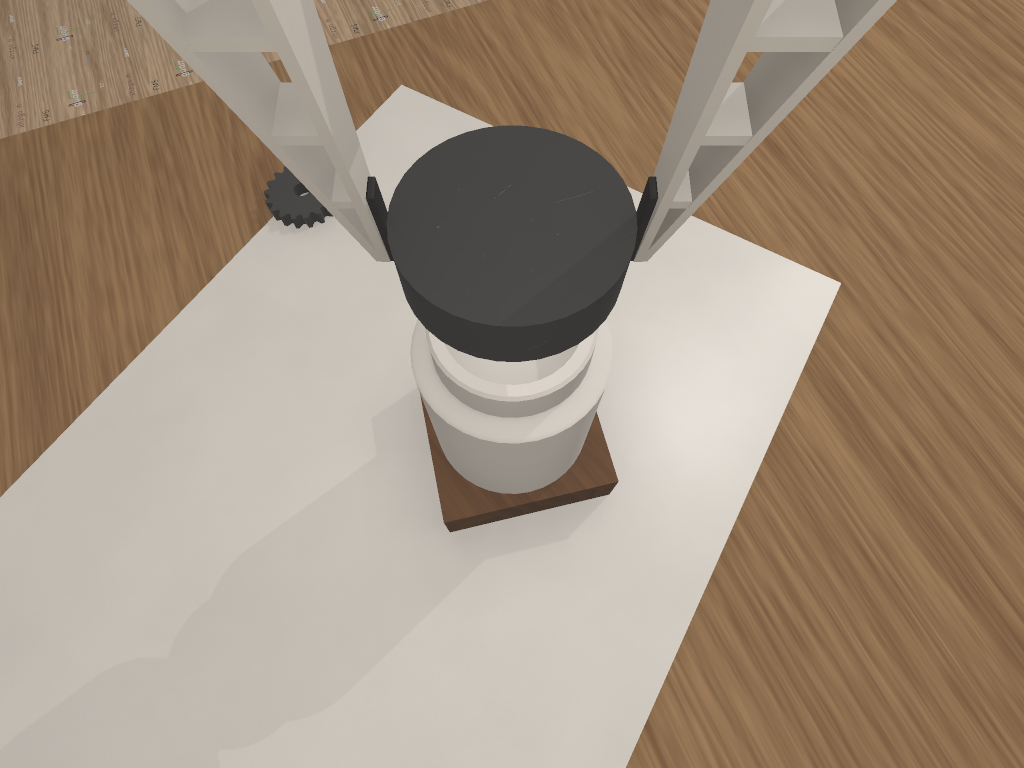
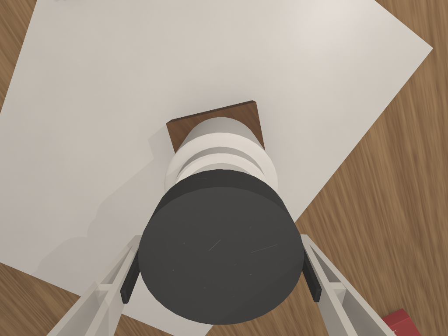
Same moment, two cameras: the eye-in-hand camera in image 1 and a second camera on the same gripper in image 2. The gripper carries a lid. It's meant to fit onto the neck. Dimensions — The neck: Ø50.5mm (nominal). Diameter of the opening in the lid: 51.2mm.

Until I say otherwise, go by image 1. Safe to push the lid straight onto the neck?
Yes. It's lined up and straight, so slide it straight on.
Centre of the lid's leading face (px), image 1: [511, 262]
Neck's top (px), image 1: [511, 319]
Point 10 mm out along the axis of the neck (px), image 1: [511, 300]
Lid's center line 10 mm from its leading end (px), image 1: [512, 236]
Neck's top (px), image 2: [221, 202]
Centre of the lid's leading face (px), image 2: [221, 234]
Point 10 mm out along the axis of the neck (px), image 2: [221, 212]
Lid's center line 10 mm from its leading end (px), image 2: [221, 250]
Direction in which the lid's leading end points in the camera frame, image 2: [-0.01, -0.32, 0.95]
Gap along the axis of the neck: 27.8 mm
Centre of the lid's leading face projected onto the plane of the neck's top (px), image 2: [221, 202]
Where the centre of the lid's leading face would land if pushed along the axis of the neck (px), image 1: [511, 319]
